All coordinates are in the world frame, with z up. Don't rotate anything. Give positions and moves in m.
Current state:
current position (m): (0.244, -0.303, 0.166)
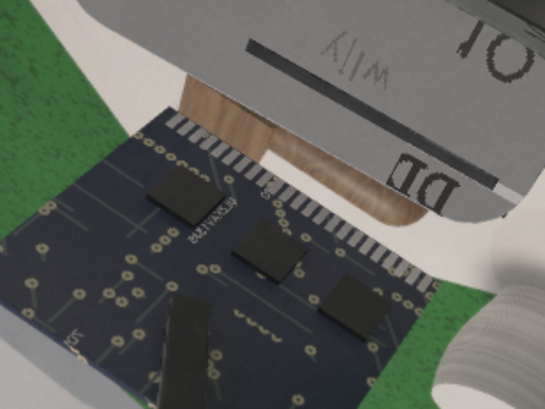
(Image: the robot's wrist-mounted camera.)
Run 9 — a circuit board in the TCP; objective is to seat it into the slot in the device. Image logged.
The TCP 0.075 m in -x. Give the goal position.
(0.169, -0.303, 0.166)
